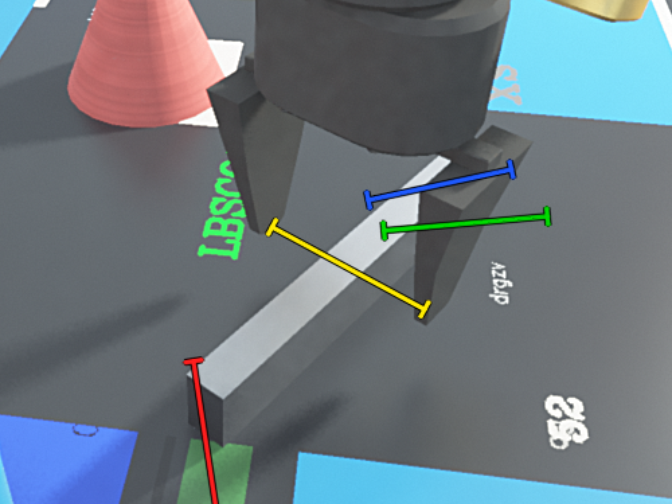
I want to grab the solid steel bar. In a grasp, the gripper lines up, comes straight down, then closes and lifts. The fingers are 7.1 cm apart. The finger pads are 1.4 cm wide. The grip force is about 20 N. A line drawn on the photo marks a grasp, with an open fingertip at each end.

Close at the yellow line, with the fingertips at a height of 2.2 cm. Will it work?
Yes
